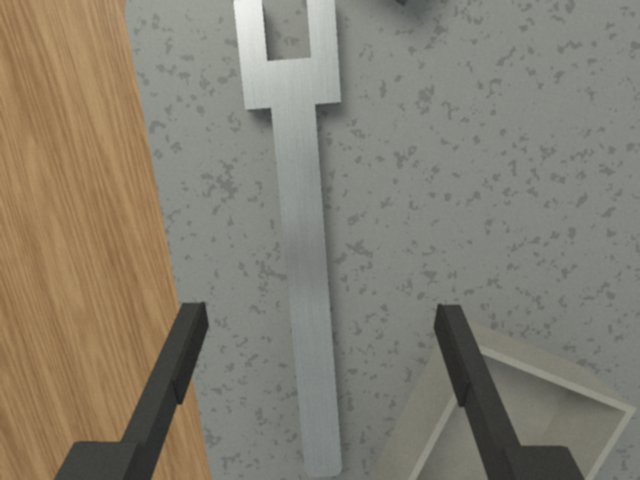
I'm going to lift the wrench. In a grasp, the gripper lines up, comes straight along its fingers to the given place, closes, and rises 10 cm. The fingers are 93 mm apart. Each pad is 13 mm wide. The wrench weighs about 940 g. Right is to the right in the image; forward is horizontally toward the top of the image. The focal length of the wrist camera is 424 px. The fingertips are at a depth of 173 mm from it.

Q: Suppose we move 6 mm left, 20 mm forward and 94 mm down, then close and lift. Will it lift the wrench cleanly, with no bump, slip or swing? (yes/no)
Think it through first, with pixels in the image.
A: Open fingertips: (237, 228) and (387, 229)
Their height above the table: 5 mm
Way in: clear.
The fingers overlap it by 12 mm from their tips.
Width at the pads: 25 mm
Once gripped, the pads press on it head-on.
Weight: about 940 g
Center of mass: (304, 237)
The pads can hold that.
Answer: yes

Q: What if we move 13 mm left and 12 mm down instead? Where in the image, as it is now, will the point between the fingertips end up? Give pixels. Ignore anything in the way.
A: (290, 304)

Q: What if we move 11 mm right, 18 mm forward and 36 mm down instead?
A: (345, 252)

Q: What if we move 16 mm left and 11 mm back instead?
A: (282, 339)

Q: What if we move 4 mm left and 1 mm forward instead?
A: (311, 311)
